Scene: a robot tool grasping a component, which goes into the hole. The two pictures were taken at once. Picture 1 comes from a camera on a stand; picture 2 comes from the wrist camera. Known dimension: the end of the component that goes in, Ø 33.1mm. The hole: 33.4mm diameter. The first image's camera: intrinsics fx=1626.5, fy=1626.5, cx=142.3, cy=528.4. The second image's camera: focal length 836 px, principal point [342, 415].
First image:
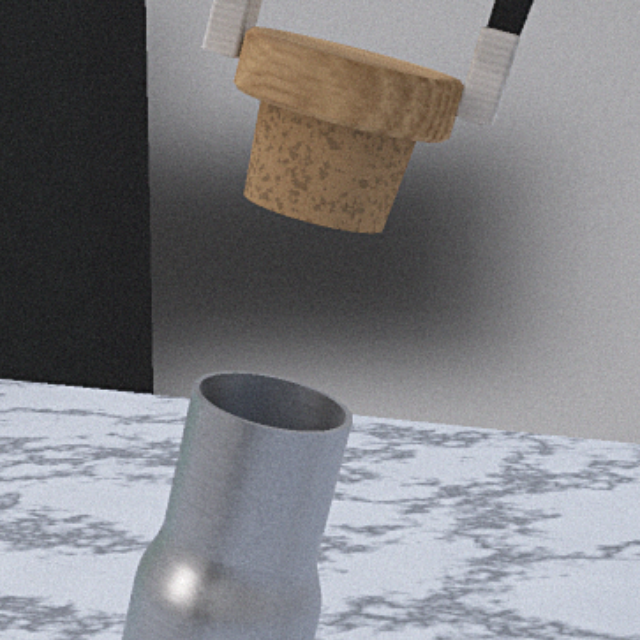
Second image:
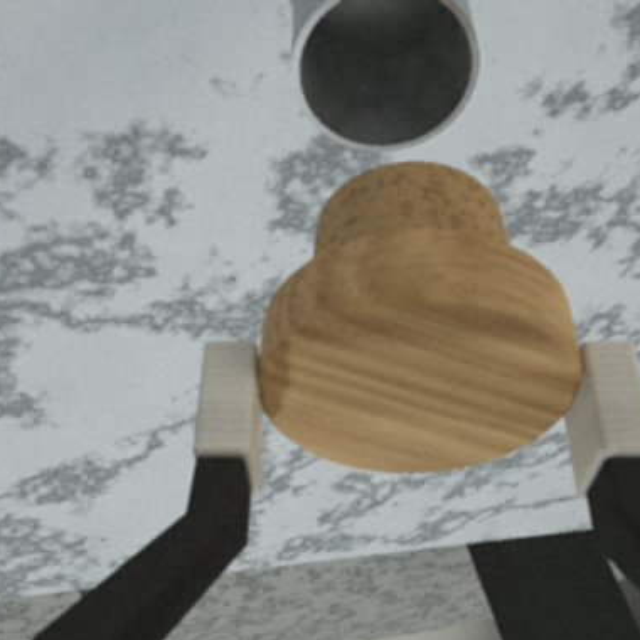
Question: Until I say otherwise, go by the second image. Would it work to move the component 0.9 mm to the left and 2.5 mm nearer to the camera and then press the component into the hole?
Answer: Not yet. Tilt the component's rear end 2° to the right and 3° nearer to the camera, pivoting on its leading end. Then make that move, and guide it straight in.
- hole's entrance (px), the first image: [273, 401]
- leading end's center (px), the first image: [313, 211]
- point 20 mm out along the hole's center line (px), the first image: [293, 315]
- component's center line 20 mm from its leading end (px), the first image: [339, 117]
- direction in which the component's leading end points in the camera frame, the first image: [-0.23, 0.91, 0.36]
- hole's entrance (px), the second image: [385, 73]
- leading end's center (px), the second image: [408, 233]
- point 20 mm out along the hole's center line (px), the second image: [392, 137]
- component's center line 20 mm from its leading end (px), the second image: [413, 329]
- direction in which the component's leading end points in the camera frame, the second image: [0.00, -0.85, 0.53]
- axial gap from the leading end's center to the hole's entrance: 42.5 mm
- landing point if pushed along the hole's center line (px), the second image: [391, 84]
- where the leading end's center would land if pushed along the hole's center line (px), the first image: [269, 396]
